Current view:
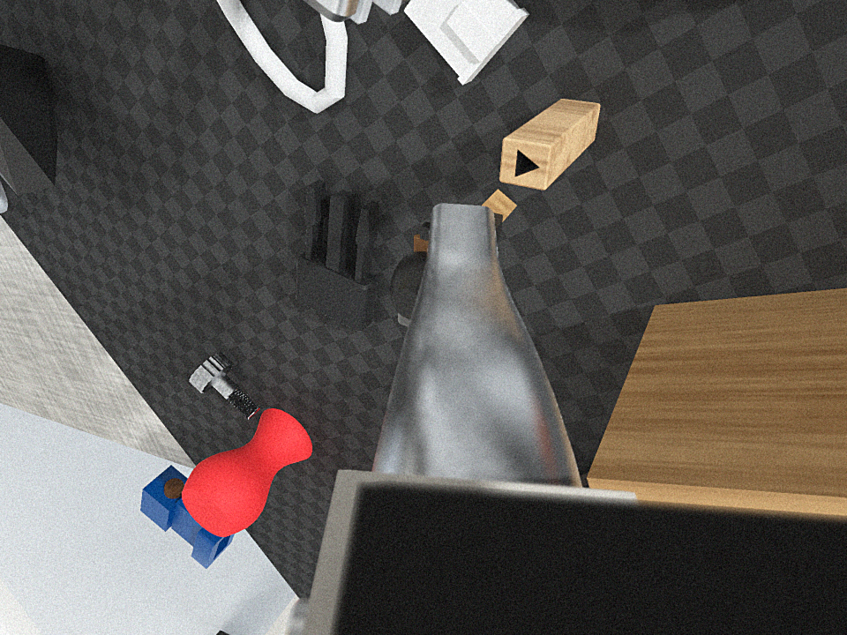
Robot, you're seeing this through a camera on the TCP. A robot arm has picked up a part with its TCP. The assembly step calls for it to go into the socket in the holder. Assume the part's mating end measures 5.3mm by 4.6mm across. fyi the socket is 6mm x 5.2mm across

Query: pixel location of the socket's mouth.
(523, 164)
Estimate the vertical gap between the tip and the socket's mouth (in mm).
1 mm
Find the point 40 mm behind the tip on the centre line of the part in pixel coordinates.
(413, 299)
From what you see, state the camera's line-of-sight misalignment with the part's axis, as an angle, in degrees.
32°
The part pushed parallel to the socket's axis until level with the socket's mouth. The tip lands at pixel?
(506, 199)
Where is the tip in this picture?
(503, 201)
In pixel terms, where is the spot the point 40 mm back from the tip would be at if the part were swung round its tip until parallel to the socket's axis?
(411, 284)
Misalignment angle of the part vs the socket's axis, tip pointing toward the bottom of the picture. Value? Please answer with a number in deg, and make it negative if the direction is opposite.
-4
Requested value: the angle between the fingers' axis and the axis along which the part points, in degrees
25°
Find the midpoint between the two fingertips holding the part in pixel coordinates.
(457, 264)
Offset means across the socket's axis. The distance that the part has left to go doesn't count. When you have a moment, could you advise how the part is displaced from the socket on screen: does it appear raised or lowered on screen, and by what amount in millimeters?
Lowered, 8 mm
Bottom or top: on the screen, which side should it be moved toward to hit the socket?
top
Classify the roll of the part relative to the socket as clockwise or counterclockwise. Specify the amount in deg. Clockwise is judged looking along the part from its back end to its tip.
Clockwise, 3°
